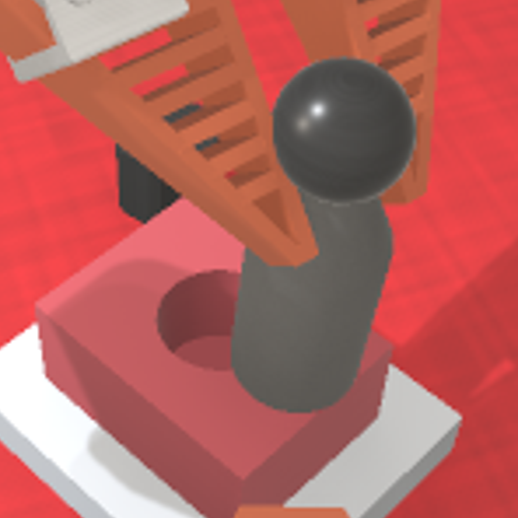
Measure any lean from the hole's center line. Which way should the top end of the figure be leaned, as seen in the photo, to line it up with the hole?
Left
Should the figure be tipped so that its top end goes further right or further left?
left
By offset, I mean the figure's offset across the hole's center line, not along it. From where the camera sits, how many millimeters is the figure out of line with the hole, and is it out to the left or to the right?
13.0 mm, to the right
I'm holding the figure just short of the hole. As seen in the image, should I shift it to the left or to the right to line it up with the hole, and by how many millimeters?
To the left, 13.0 mm
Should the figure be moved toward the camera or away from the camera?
away from the camera
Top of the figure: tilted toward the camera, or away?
Toward
